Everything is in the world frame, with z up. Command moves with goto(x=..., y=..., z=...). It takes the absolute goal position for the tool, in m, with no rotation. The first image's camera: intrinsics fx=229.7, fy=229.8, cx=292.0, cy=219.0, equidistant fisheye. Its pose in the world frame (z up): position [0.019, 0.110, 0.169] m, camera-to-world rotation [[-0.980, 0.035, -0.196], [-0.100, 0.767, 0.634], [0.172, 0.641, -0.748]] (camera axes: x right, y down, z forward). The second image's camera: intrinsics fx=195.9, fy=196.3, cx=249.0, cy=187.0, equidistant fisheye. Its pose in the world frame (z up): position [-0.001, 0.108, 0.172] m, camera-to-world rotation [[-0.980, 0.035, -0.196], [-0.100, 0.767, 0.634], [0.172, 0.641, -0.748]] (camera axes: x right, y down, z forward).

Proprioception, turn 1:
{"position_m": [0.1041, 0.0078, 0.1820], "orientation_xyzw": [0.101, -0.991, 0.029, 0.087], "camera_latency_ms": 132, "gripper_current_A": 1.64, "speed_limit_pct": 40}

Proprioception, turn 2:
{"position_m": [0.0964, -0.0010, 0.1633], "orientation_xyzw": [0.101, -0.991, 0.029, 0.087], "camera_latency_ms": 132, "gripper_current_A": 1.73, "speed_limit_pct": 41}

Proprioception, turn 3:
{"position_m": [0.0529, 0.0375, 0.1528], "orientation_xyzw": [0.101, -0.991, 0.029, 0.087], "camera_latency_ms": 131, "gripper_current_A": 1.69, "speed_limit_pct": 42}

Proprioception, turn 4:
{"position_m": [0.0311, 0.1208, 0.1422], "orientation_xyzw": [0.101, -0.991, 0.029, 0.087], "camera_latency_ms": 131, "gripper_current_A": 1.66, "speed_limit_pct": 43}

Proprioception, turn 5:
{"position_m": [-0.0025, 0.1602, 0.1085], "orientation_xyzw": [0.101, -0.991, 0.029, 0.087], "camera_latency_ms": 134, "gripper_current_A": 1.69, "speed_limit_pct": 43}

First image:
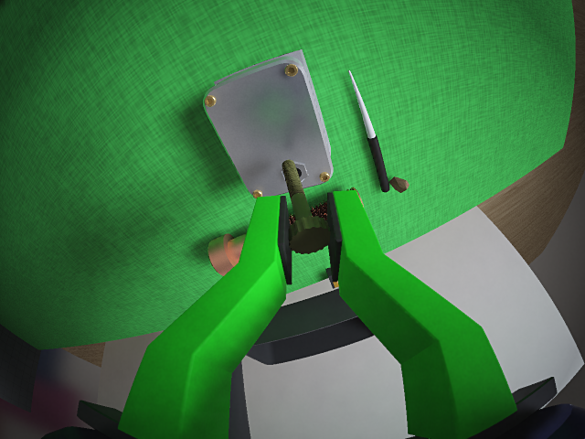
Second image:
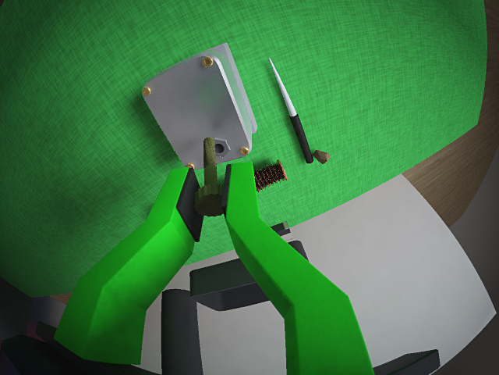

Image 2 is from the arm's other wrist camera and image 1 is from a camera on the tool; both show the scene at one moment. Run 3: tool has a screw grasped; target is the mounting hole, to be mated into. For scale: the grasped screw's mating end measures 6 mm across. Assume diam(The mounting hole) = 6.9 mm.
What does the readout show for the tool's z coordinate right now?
0.1085 m
